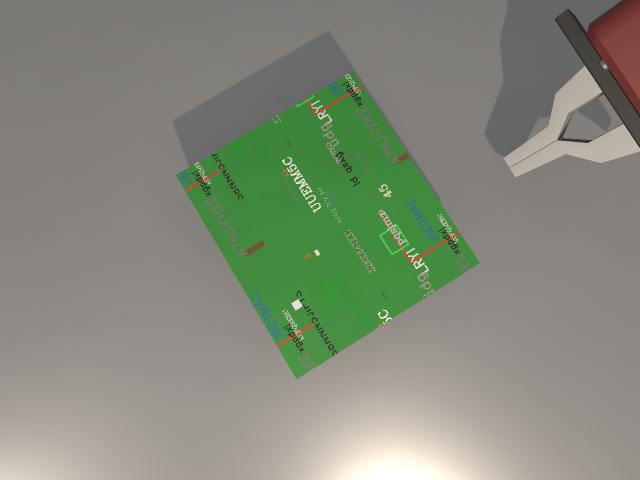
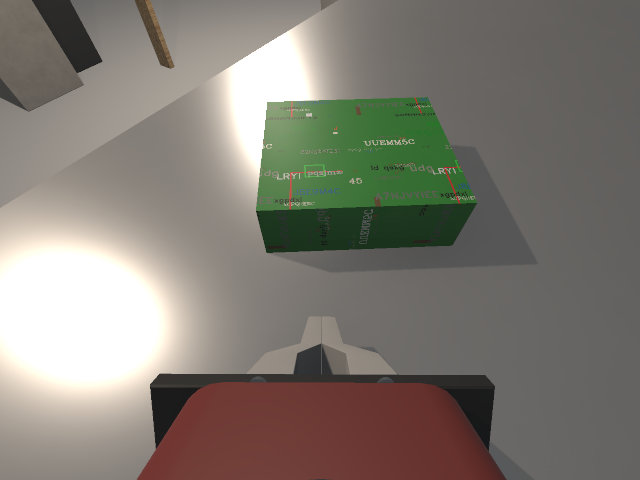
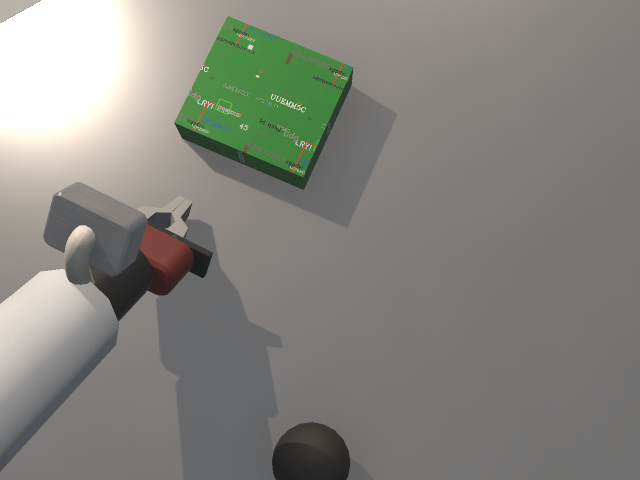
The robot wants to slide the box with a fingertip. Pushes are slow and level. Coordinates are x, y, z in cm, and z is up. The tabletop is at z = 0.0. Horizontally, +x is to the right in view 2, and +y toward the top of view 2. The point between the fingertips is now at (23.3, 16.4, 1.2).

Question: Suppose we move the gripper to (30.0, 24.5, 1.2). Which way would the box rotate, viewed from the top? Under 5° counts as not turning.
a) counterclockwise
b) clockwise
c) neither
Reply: a

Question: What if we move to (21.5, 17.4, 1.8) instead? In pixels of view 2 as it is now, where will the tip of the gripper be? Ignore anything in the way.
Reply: (280, 306)

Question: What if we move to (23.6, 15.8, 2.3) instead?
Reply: (328, 338)

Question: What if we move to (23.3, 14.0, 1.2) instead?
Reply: (322, 392)

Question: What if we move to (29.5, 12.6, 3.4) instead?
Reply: (520, 428)

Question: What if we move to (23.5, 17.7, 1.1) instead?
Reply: (325, 307)
